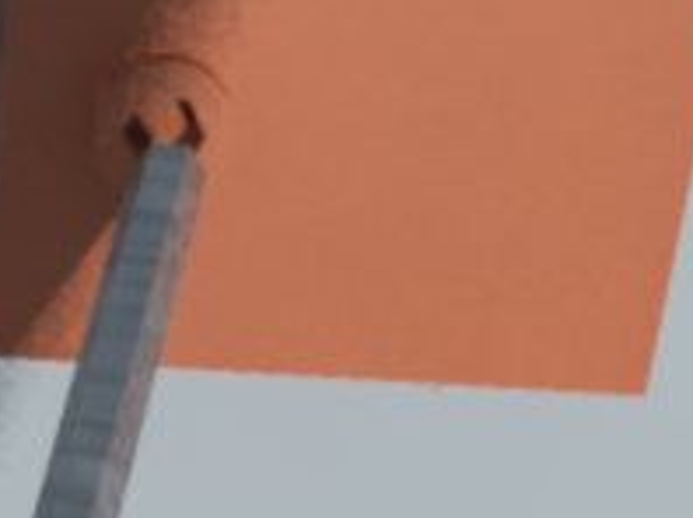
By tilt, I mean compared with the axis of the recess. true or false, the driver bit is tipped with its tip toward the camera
true
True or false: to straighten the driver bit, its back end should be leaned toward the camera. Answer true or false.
true
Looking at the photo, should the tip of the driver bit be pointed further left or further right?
It should be pointed further left.
